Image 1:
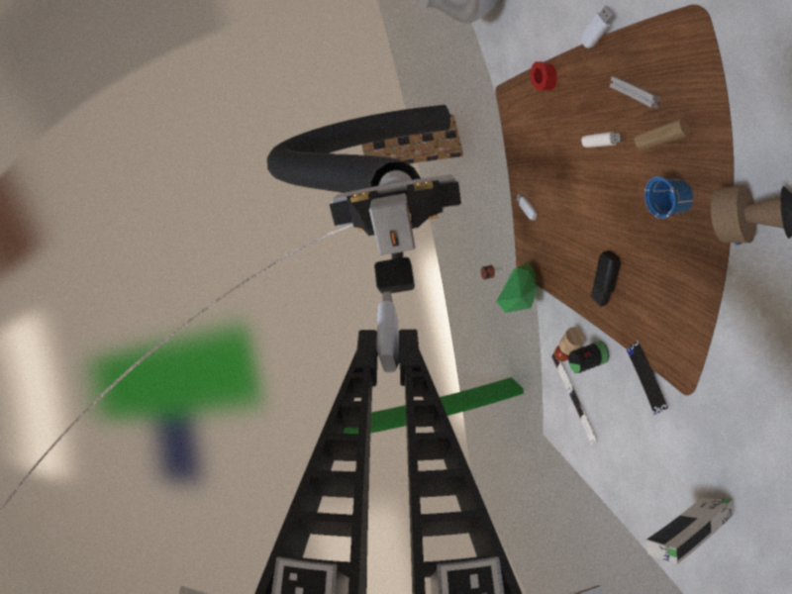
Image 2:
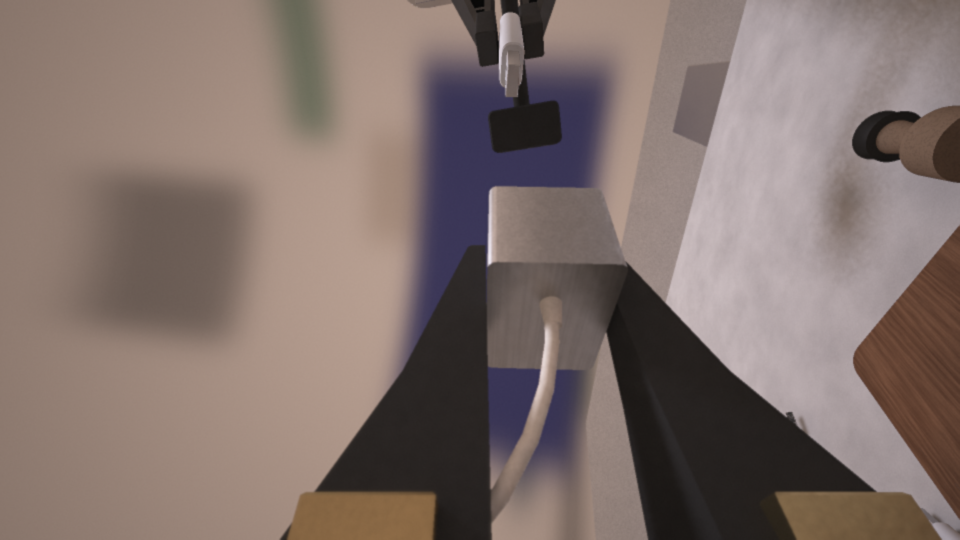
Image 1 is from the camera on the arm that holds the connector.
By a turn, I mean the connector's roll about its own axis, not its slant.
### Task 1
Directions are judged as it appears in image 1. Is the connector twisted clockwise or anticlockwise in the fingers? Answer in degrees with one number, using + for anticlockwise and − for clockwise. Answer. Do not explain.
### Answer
10.9
